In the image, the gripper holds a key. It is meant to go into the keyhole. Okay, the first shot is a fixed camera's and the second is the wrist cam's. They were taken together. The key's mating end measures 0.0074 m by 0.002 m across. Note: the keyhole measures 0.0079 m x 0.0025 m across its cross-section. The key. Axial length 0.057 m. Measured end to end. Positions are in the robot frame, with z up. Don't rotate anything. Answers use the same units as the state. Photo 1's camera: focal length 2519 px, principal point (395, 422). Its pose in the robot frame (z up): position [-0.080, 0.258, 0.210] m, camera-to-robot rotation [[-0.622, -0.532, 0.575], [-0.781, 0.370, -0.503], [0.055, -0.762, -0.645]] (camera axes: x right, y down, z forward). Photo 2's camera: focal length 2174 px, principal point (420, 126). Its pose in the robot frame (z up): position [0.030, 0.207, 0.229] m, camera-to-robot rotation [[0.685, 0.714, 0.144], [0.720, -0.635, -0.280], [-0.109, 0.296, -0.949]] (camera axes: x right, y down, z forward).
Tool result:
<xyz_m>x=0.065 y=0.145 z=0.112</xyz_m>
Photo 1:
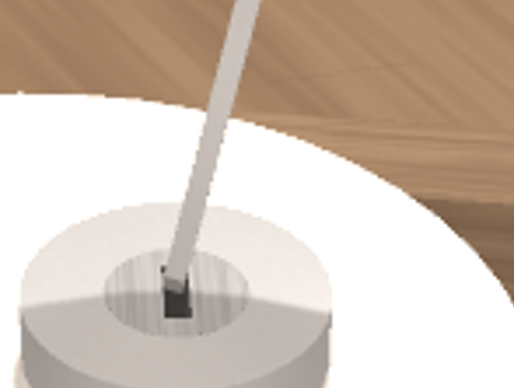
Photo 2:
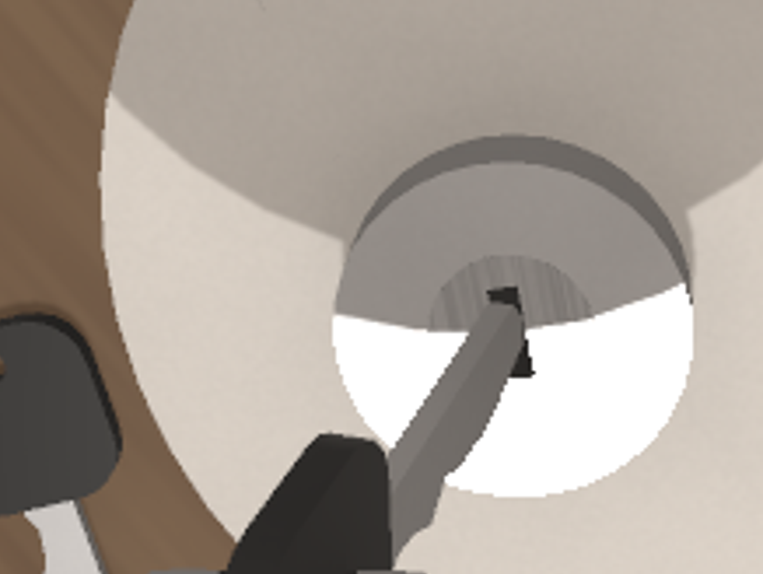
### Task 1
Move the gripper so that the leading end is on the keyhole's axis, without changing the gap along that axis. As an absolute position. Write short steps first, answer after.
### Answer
Now at x=0.065 y=0.145 z=0.112
Move by x=0.001 y=-0.001 z=0.000
x: 0.065 + 0.001 = 0.066
y: 0.145 - 0.001 = 0.144
z: 0.112 + 0.000 = 0.112
So: x=0.066 y=0.144 z=0.112
